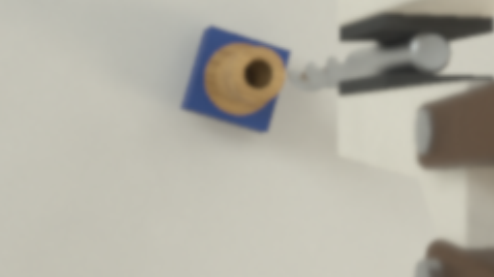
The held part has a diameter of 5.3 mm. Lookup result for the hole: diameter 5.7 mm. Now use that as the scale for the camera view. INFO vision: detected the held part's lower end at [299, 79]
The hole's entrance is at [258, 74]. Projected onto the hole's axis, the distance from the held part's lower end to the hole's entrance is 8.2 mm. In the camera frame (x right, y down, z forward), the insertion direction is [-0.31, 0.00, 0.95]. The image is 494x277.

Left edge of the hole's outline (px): [243, 73]
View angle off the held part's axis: 14.2 degrees
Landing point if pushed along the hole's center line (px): [289, 81]
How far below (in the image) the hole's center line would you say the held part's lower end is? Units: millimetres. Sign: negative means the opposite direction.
1.2
